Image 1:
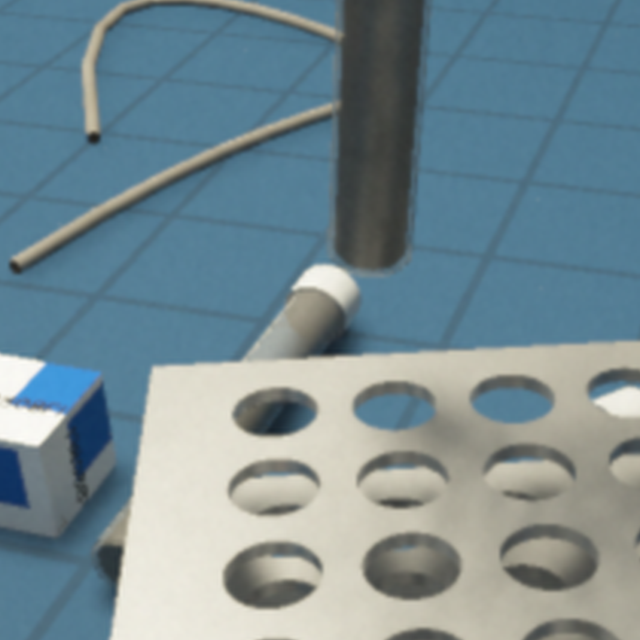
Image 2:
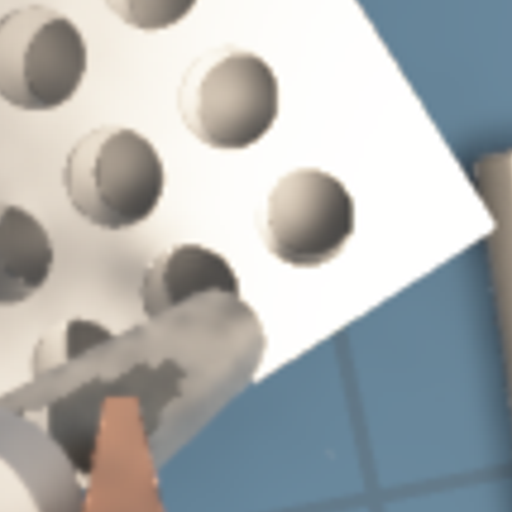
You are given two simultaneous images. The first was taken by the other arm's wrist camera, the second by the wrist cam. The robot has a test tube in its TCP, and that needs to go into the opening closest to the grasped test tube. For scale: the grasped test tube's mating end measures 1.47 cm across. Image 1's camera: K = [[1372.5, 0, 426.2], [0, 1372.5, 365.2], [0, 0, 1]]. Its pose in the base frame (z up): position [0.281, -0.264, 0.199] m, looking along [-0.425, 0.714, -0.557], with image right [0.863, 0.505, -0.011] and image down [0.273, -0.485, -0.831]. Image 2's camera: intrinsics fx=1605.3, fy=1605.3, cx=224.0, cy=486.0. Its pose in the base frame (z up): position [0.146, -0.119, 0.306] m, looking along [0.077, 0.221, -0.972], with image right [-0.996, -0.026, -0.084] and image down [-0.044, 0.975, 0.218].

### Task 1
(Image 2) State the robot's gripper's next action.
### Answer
Tilt the test tube's back end 5 deg right, pivoting on its tip. Shift the test tube 0.0065 m left and 0.0038 m up in the image. Then push it straight in.
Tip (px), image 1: (369, 257)
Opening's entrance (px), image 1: (394, 404)
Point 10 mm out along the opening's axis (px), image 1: (393, 359)
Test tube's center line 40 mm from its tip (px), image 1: (381, 40)
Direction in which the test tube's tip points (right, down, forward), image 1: [-0.07, 0.80, 0.59]
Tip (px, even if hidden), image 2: (217, 341)
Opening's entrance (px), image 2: (191, 294)
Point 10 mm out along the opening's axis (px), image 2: (184, 301)
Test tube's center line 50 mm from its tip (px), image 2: (135, 400)
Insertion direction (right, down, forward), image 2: [0.08, -0.22, 0.97]
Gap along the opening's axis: 0.0271 m
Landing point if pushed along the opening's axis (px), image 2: (232, 319)
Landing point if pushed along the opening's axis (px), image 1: (374, 384)
